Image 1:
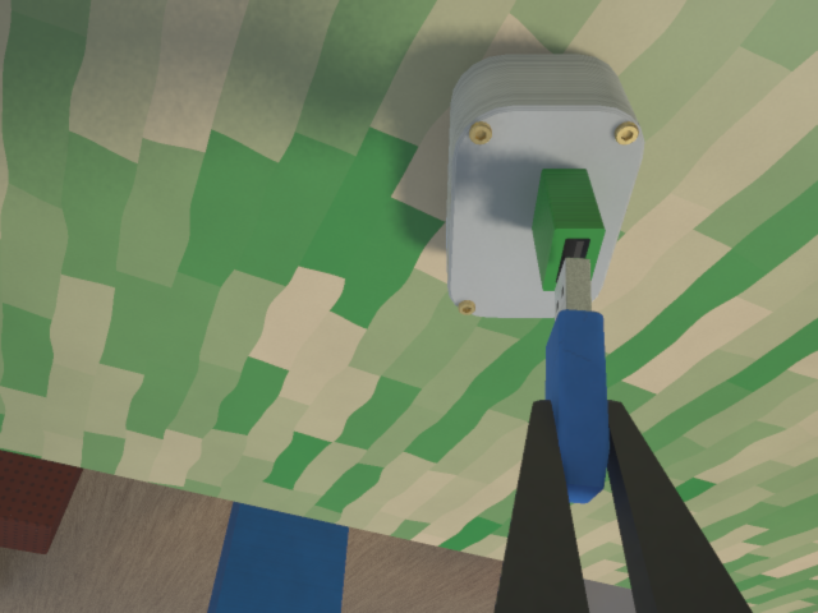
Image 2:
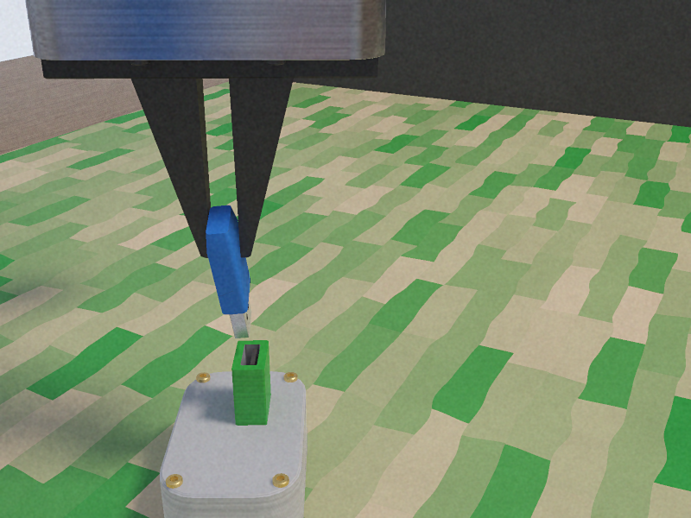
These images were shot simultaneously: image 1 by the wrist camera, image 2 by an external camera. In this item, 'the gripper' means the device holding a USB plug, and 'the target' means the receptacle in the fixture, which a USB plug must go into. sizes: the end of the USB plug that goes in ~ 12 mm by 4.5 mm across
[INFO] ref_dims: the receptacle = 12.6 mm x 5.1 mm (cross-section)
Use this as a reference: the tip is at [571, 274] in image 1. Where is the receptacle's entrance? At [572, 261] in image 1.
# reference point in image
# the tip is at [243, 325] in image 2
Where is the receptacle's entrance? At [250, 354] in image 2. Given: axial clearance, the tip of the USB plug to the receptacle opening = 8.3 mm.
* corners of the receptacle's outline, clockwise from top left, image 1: [565, 238], [591, 238], [579, 283], [555, 283]
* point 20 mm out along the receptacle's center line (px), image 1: [589, 335]
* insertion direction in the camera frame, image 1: [0.02, -0.74, 0.68]
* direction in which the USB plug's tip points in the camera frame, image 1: [0.10, -0.88, 0.46]
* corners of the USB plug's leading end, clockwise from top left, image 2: [237, 312], [251, 311], [249, 338], [235, 339]
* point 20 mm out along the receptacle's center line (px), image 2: [247, 298]
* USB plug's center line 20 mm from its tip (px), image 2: [232, 277]
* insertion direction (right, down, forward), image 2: [0.00, 0.91, 0.42]
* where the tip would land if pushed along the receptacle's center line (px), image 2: [244, 347]
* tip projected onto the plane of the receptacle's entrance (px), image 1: [565, 246]
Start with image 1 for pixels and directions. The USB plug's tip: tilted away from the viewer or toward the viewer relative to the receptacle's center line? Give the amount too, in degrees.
12 degrees toward
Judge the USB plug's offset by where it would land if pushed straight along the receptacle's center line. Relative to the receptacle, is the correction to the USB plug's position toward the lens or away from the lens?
Away from the lens
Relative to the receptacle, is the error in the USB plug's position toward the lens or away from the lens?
Toward the lens
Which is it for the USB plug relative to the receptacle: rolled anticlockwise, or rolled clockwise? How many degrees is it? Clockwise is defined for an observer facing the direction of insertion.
1 degree anticlockwise
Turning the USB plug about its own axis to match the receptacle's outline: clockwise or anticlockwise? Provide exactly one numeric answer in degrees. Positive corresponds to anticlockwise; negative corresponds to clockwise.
-1
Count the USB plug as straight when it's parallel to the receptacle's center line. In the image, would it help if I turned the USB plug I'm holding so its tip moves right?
No
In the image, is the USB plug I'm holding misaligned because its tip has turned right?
Yes
